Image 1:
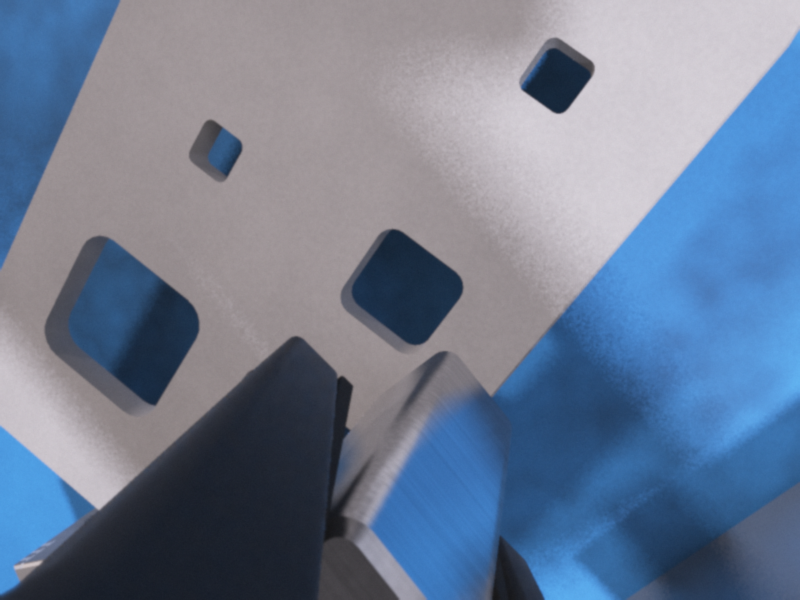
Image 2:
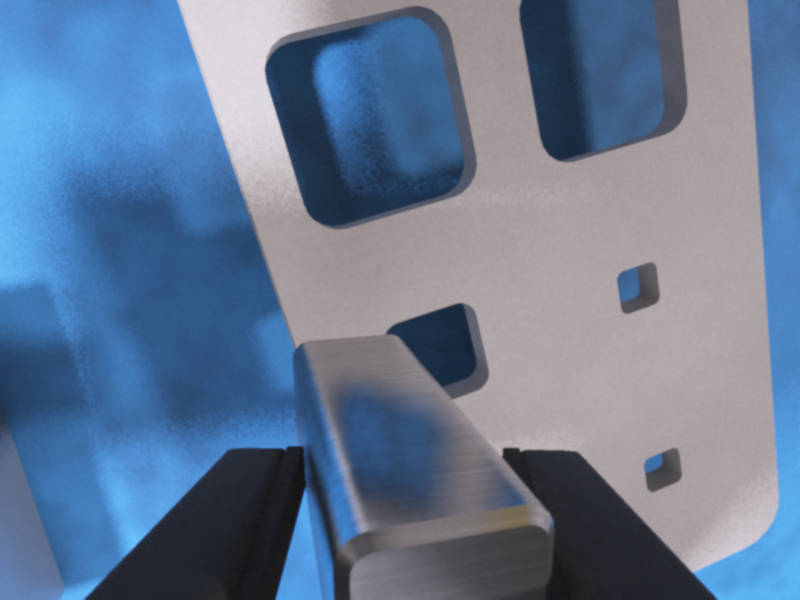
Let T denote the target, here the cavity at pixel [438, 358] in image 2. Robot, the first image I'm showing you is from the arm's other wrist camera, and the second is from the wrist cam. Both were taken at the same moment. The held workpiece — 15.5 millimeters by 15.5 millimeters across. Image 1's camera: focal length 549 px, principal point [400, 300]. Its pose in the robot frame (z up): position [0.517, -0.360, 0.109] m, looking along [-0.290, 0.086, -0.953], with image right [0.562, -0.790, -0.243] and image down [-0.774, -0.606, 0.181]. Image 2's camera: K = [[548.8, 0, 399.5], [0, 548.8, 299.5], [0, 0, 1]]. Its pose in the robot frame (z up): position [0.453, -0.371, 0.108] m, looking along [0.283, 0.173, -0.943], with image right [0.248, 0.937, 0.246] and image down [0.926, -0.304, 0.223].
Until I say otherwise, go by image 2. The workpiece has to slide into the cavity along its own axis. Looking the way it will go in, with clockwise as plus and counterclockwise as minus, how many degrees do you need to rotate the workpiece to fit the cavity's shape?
-14°
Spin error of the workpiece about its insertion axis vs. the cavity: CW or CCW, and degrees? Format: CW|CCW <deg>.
CW 14
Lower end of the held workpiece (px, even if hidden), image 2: [350, 388]
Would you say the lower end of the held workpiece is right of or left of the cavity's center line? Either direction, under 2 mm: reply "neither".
Left
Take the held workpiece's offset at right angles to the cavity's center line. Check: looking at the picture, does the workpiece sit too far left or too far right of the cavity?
Too far left
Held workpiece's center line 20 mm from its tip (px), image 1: [410, 486]
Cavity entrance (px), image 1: [400, 292]
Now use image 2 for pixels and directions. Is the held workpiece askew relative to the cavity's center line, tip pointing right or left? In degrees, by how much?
0 degrees
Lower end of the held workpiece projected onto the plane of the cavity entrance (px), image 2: [336, 355]
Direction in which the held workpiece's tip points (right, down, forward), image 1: [0.24, -0.18, 0.95]
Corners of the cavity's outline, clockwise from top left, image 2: [379, 328], [472, 298], [492, 385], [404, 417]
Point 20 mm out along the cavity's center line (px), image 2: [482, 404]
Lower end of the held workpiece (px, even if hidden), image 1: [441, 415]
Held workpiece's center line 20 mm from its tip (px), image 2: [380, 459]
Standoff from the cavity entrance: 14 mm
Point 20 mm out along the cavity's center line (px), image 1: [363, 318]
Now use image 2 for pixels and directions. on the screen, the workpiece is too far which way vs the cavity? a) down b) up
b
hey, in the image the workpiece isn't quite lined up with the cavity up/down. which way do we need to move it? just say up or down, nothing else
down
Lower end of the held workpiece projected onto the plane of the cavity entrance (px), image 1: [456, 382]
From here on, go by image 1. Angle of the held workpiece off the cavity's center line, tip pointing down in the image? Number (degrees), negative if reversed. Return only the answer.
0
